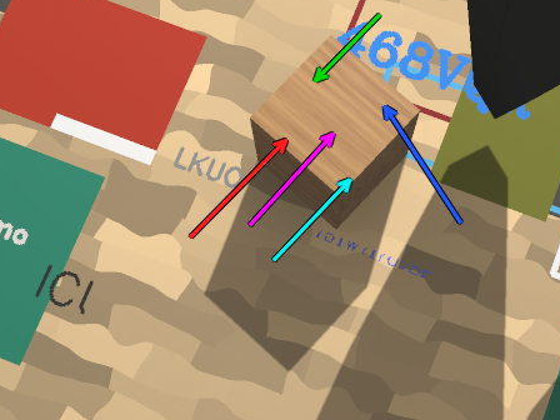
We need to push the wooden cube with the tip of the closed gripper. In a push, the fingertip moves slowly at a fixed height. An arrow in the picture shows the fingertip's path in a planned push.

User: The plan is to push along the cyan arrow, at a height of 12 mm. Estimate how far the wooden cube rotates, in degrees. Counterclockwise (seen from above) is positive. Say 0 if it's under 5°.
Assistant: 23
